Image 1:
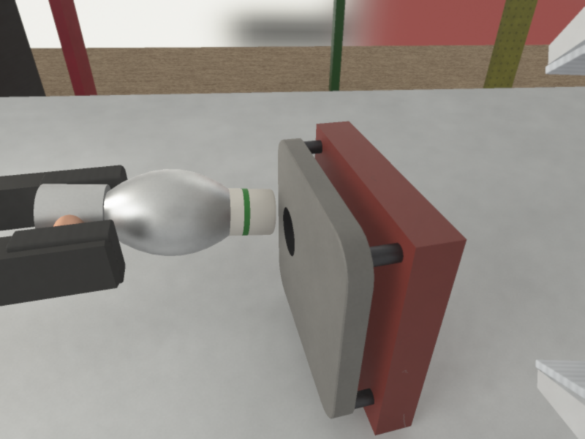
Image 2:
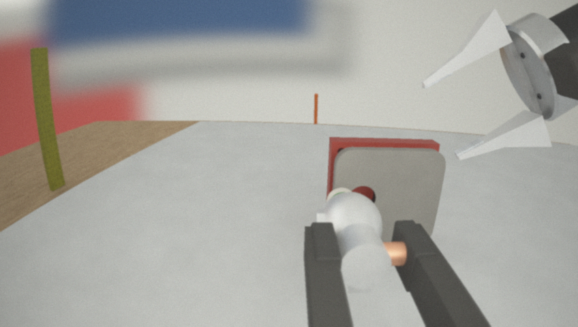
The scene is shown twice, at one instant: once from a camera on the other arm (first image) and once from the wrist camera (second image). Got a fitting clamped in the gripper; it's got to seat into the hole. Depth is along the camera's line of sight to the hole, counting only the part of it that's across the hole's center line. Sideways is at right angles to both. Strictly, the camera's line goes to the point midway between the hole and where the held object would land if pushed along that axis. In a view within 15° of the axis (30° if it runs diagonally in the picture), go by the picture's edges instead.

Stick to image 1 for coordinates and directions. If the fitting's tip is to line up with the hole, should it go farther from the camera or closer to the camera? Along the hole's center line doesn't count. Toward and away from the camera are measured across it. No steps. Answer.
Closer
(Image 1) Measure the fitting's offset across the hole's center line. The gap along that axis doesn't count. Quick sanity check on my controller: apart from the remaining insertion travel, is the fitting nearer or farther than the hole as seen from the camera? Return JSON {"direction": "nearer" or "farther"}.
{"direction": "farther"}
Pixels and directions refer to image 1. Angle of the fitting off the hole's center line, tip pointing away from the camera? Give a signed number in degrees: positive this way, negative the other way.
2
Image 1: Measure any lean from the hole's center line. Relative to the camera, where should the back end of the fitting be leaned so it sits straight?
Away from the camera
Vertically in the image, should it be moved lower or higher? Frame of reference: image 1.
Lower
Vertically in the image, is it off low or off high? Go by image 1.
High
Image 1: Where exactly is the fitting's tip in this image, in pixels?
[271, 211]
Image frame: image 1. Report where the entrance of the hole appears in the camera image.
[288, 231]
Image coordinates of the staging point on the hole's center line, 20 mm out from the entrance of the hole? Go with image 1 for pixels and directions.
[235, 239]
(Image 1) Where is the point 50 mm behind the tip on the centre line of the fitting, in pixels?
[139, 212]
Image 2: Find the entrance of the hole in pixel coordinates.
[361, 199]
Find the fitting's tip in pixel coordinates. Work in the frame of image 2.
[340, 201]
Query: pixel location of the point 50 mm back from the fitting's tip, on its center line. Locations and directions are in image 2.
[353, 234]
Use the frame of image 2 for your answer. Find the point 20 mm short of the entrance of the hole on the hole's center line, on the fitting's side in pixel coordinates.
[368, 213]
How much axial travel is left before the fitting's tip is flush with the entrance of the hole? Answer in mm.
3.5 mm
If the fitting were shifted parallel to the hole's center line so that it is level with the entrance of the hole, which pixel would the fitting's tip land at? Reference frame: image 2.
[340, 198]
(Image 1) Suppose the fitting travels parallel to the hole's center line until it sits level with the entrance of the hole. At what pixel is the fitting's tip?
[280, 210]
